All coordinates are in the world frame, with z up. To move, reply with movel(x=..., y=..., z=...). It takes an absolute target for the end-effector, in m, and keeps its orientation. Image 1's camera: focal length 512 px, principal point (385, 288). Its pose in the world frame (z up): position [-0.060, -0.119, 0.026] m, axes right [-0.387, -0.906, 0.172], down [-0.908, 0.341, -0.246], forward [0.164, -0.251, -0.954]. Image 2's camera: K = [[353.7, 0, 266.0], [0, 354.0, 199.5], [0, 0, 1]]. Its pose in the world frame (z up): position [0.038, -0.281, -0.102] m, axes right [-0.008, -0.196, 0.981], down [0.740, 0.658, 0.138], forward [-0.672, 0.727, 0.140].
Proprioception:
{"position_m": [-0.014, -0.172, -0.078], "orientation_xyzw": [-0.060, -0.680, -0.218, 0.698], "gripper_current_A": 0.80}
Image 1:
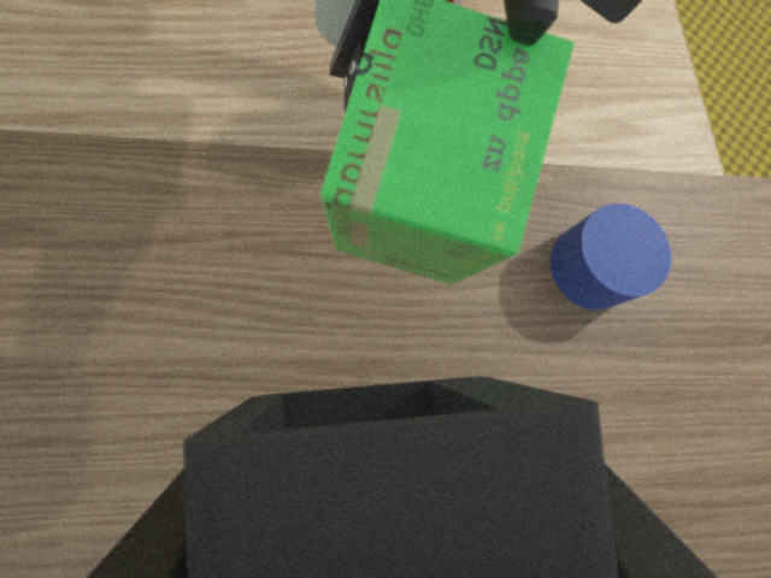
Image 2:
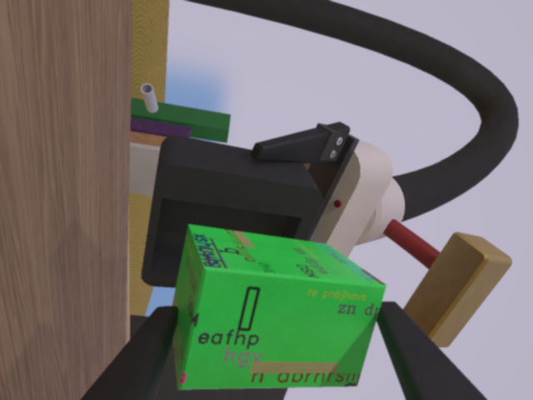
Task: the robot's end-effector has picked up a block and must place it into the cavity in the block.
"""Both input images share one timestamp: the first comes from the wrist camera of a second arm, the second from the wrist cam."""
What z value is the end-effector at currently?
-0.078
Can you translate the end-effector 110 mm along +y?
movel(x=-0.014, y=-0.062, z=-0.078)
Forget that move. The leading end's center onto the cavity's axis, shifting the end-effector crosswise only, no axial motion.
movel(x=-0.010, y=-0.162, z=-0.084)
